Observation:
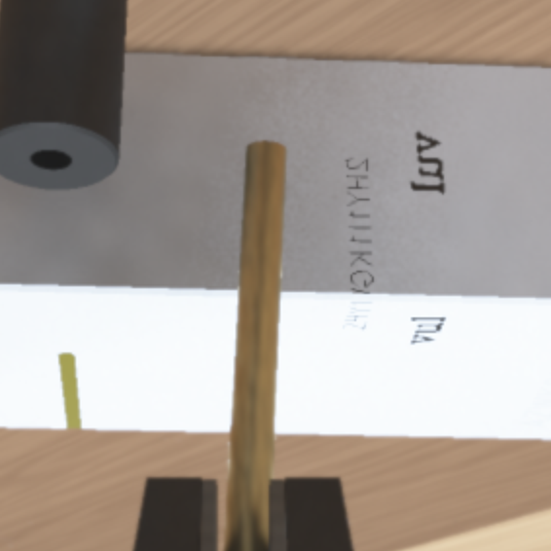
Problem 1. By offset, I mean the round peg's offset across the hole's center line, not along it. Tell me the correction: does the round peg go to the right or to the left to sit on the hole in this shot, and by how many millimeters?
To the left, 22 millimeters
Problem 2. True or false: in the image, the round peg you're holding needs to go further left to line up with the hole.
True
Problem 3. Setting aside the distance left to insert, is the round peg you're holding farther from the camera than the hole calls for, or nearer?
Nearer
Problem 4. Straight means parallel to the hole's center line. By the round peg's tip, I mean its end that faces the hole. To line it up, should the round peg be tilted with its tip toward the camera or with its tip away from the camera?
Tilt it 4° with its tip away from the camera.
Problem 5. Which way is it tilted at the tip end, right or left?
right
